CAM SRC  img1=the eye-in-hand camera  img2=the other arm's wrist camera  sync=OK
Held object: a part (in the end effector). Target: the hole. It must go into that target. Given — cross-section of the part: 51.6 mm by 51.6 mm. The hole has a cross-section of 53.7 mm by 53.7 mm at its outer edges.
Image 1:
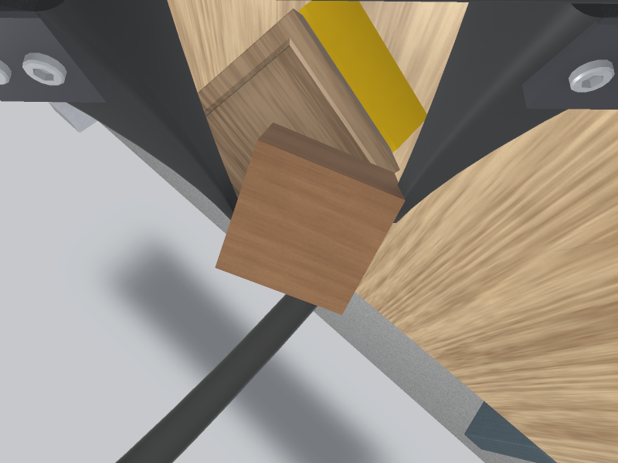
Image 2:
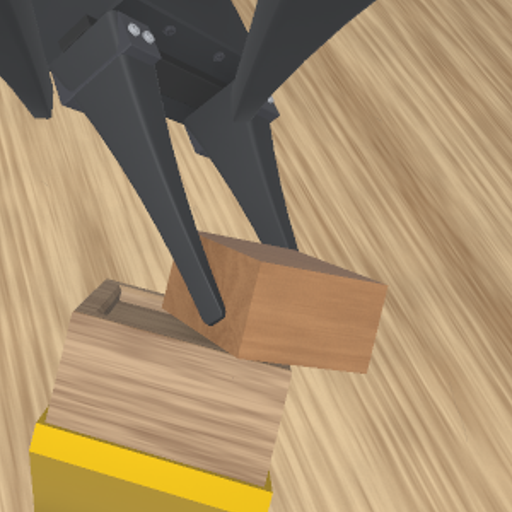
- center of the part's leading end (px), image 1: (310, 204)
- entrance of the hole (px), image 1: (277, 149)
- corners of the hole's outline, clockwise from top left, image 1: (183, 134), (289, 45), (371, 165), (268, 234)
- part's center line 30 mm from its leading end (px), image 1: (304, 236)
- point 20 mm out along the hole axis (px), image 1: (268, 163)
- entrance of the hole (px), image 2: (185, 318)
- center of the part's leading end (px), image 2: (259, 339)
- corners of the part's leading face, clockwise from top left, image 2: (161, 307), (275, 324), (366, 374), (237, 358)
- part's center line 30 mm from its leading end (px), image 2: (279, 255)
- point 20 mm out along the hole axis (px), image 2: (199, 263)
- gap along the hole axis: 0 mm
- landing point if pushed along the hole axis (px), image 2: (259, 339)
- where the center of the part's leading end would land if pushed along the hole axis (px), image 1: (310, 204)

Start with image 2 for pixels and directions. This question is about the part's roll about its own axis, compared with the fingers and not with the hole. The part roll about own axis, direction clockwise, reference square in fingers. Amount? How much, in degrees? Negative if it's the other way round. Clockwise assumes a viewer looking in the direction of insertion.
21

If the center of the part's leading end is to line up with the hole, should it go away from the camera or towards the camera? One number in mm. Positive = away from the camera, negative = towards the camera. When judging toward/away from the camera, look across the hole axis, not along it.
2

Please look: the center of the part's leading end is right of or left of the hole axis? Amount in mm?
right, 26 mm

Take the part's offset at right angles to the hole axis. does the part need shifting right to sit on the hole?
no

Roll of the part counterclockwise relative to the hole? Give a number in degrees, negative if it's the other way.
32

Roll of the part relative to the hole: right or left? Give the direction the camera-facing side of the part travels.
right
